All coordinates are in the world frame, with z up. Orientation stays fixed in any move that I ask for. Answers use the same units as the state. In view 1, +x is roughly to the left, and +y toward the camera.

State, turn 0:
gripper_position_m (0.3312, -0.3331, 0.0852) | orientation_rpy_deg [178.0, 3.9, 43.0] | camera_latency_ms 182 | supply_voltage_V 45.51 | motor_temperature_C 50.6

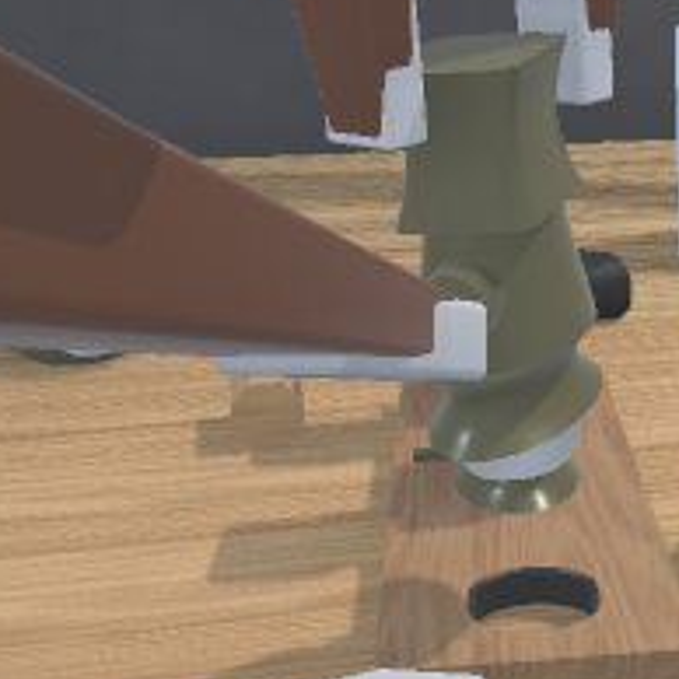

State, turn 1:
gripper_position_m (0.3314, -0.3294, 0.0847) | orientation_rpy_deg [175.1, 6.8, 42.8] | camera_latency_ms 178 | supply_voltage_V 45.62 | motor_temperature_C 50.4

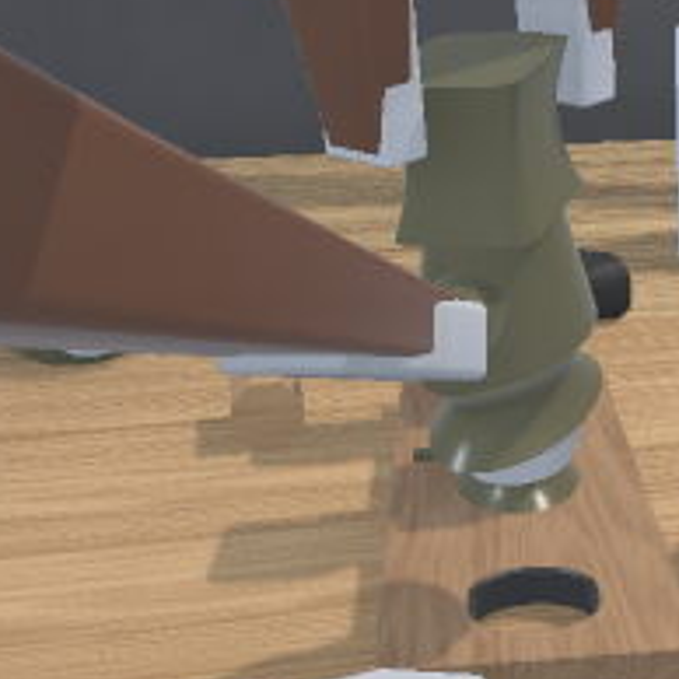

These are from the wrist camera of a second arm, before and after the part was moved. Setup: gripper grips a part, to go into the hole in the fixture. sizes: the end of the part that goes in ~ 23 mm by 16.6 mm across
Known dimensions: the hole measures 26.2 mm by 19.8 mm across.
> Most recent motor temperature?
50.4 C
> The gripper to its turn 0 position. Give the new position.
(0.3312, -0.3331, 0.0852)
